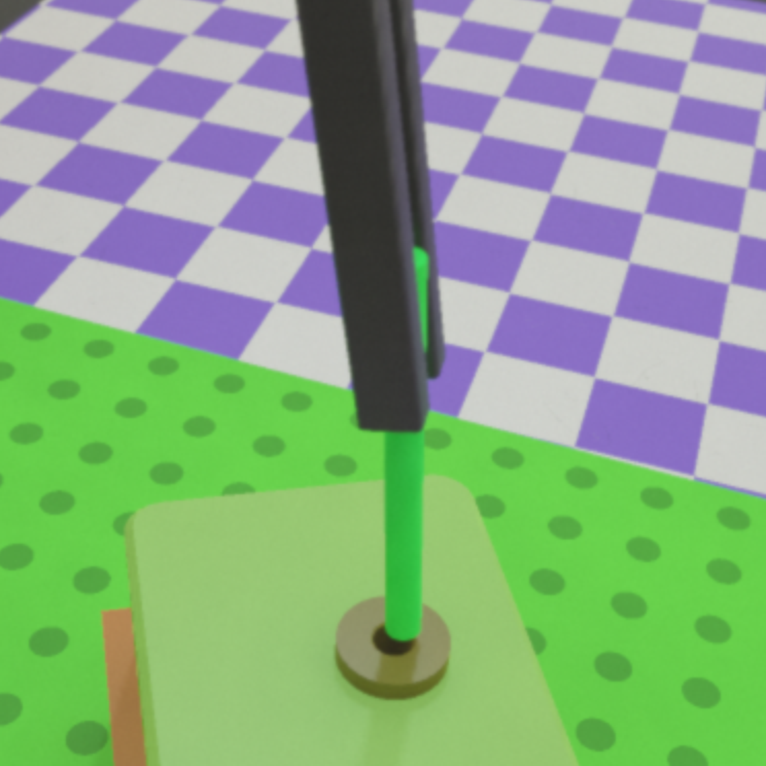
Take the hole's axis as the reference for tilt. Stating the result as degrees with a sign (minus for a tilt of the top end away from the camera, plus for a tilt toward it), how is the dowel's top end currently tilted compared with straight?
-2°
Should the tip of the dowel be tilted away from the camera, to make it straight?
Yes
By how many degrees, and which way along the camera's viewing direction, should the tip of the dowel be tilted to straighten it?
2° away from the camera
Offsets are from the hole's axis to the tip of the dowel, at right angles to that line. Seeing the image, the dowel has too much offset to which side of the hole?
The right
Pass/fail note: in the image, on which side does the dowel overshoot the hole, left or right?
Right
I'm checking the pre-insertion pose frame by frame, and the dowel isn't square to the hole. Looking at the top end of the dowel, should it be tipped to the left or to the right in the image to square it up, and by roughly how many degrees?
To the right, about 5°
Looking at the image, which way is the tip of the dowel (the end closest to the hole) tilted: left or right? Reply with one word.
right
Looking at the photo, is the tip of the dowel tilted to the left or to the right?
To the right.
